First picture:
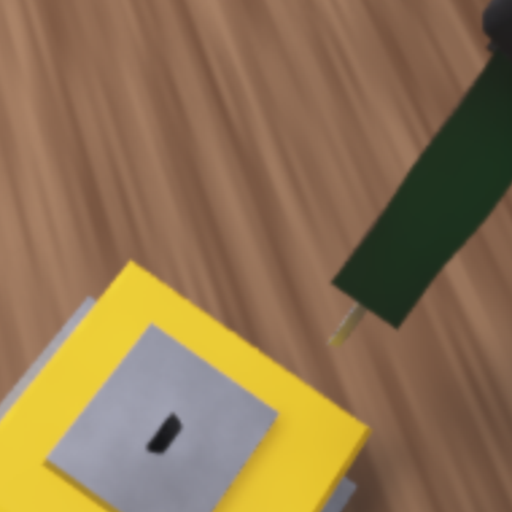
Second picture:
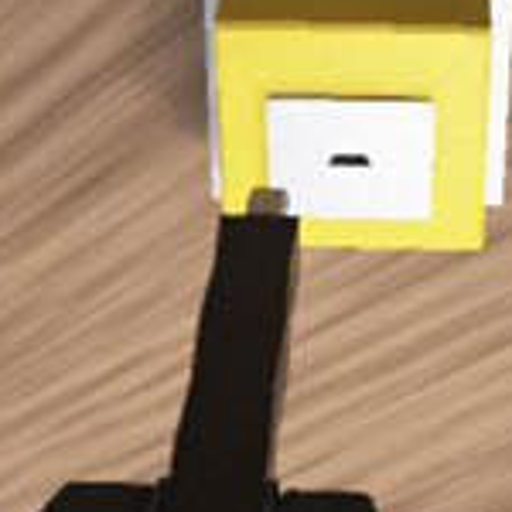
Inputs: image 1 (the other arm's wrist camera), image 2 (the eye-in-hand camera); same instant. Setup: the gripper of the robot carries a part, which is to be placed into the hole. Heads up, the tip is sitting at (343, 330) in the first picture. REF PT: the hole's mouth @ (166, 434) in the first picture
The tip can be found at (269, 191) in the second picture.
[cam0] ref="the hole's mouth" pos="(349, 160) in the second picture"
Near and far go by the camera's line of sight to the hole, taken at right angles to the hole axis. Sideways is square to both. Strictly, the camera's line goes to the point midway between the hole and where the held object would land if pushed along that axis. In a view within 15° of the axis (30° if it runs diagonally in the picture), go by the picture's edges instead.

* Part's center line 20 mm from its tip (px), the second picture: (250, 308)

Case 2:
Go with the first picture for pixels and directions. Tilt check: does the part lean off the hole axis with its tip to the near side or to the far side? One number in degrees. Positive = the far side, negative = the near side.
0
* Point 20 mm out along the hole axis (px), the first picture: (231, 331)
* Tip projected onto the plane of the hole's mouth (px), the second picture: (284, 99)

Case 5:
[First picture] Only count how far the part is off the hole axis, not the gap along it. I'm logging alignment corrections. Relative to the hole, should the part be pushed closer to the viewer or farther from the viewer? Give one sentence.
It should be pushed closer to the viewer.

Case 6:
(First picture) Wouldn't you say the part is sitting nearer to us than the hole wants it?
No
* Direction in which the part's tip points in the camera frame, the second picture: [0.05, -0.53, 0.85]
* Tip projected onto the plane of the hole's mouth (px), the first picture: (271, 427)
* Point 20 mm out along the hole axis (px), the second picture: (341, 260)
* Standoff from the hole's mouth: 19.2 mm
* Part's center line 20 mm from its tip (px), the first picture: (438, 204)
